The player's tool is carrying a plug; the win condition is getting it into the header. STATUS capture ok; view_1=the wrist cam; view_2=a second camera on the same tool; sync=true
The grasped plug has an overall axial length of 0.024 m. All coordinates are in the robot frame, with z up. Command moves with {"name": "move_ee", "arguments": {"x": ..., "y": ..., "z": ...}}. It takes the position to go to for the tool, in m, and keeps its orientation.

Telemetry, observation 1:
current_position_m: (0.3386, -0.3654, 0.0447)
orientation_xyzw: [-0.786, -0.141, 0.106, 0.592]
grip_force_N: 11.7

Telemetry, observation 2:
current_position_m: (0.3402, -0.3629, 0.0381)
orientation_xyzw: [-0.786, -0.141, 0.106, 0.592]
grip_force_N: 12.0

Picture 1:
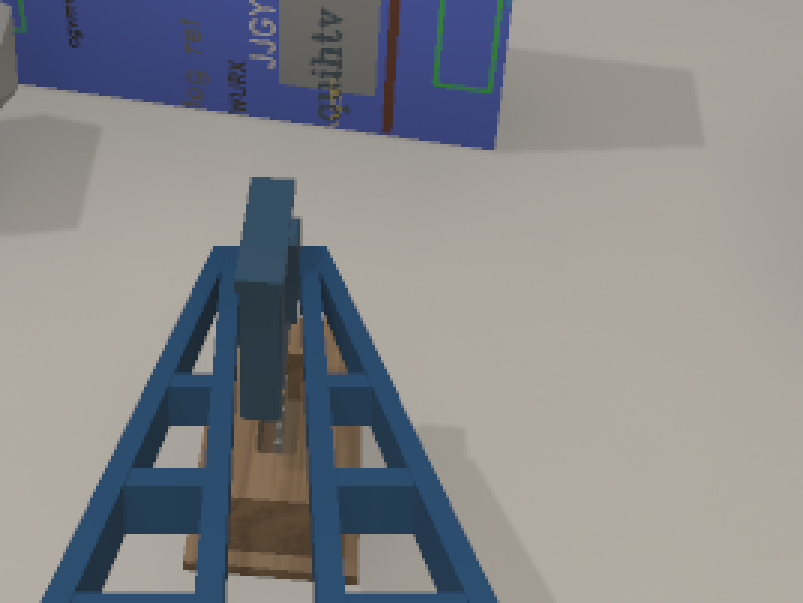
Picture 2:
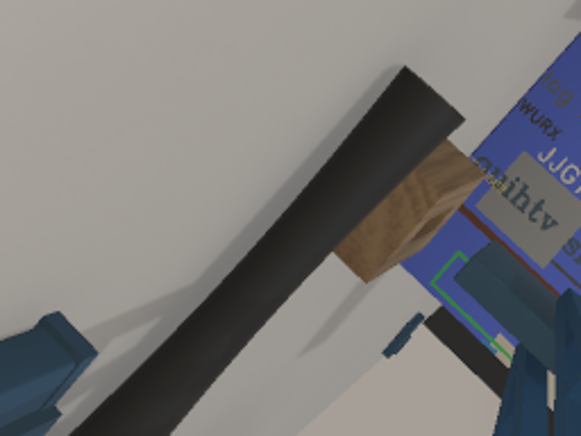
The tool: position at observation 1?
(0.3386, -0.3654, 0.0447)

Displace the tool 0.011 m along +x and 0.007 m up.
{"name": "move_ee", "arguments": {"x": 0.3512, "y": -0.3629, "z": 0.0451}}
